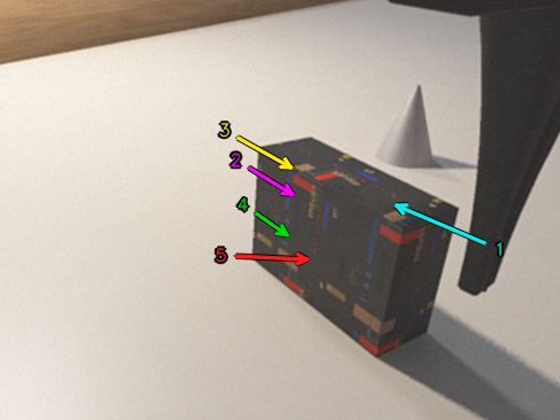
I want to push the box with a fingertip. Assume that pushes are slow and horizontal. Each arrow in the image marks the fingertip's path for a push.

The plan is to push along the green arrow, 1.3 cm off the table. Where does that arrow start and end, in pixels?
From [256, 213] to [286, 234]

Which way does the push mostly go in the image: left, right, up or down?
right

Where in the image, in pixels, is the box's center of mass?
[340, 237]

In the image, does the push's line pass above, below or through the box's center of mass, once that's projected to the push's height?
Through it

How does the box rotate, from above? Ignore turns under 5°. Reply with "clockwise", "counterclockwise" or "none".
none
